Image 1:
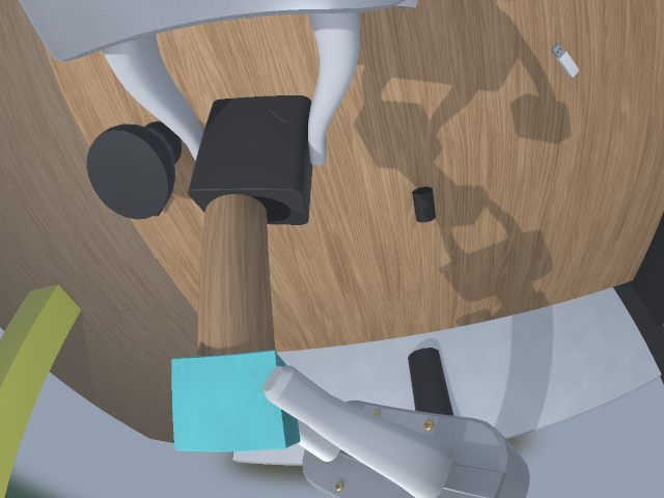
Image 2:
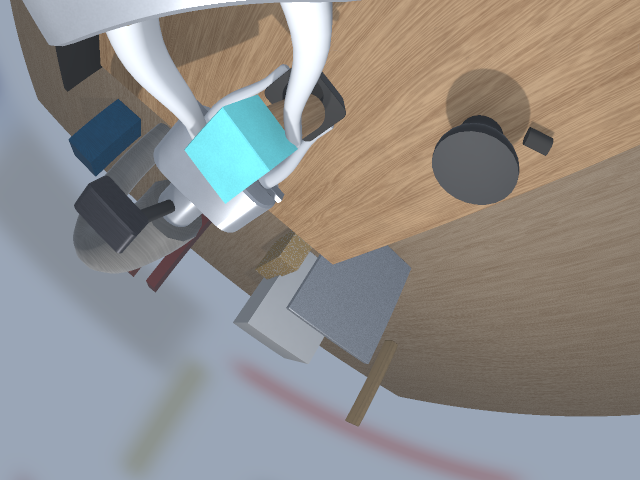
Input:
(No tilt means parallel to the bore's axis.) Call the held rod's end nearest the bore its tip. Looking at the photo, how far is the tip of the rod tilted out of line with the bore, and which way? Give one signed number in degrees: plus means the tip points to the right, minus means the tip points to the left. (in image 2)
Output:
18°
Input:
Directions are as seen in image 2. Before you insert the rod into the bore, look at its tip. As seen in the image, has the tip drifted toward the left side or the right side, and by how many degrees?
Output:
The right side, 18 degrees
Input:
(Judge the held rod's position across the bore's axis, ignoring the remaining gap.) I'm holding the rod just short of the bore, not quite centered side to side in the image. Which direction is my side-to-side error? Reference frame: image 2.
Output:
Rightward.
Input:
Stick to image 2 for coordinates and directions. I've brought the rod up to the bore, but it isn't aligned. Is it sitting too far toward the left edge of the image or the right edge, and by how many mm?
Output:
The right edge, 2.5 mm
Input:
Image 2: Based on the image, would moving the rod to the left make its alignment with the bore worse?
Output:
No
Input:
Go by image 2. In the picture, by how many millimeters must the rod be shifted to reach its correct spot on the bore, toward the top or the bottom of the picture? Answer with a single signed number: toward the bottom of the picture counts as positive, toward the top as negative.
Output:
-10.6 mm
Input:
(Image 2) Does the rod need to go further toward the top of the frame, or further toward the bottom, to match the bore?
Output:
Further toward the top
